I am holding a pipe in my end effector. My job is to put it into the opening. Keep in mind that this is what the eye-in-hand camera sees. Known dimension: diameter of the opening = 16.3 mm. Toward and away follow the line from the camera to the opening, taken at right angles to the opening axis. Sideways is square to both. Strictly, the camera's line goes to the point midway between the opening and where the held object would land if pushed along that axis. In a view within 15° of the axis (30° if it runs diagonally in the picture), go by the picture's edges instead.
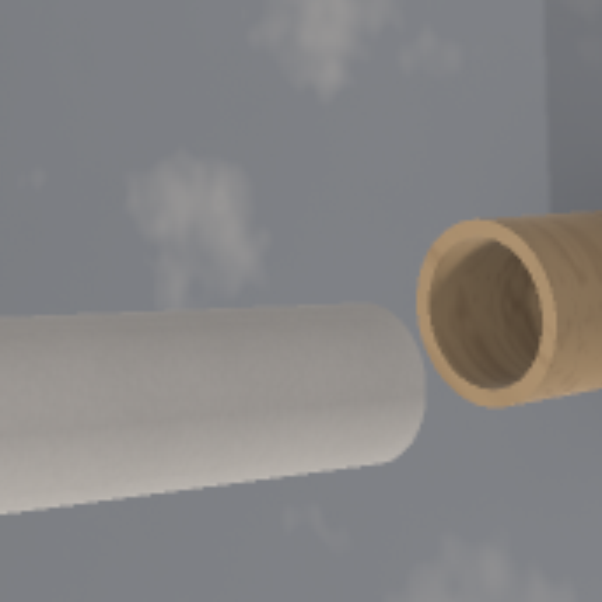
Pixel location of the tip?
[368, 382]
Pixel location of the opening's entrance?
[483, 312]
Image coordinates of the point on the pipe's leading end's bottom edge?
[378, 463]
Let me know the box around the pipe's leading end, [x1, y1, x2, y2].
[314, 302, 426, 463]
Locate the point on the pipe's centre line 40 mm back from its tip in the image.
[72, 407]
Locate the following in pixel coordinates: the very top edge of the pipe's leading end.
[358, 303]
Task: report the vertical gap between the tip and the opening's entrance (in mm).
19.8 mm
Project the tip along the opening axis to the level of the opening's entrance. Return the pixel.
[486, 363]
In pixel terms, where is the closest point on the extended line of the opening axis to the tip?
[366, 327]
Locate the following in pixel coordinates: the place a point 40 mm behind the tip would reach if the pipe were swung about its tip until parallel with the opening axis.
[68, 430]
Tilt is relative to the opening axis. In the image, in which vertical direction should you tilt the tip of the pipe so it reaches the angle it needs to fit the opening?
Up
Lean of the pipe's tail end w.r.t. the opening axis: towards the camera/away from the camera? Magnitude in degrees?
towards, 1 degree
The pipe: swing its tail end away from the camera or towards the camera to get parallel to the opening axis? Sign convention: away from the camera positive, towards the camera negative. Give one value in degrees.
1
